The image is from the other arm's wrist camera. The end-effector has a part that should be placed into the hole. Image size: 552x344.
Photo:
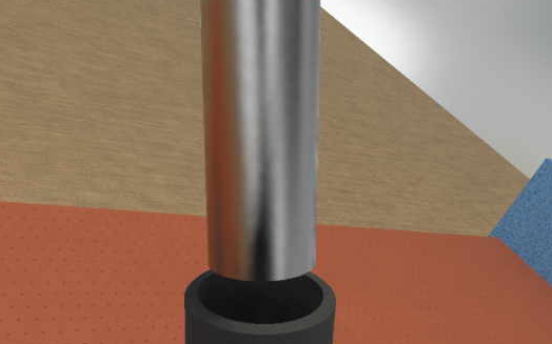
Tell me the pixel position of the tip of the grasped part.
(261, 261)
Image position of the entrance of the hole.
(260, 292)
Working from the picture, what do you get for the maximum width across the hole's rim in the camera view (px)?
126 px
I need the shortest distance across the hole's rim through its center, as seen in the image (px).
59 px
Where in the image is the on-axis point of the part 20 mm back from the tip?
(260, 58)
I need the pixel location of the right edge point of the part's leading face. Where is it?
(315, 261)
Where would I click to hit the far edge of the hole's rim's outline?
(261, 264)
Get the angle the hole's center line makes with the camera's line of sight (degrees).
62°
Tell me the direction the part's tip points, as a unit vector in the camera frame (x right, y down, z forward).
[0.01, 0.92, 0.38]
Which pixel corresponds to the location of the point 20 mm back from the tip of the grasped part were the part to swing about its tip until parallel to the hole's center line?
(268, 62)
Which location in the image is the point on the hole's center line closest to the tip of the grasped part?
(261, 263)
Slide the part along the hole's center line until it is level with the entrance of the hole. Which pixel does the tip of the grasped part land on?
(260, 290)
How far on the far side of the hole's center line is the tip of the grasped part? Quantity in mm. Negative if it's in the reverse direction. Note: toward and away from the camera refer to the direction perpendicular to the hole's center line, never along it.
0
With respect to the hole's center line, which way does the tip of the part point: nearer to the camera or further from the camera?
nearer
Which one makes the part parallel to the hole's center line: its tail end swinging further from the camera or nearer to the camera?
nearer
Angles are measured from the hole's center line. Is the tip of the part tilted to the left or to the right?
The tip is tilted to the right.
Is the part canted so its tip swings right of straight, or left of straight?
Right
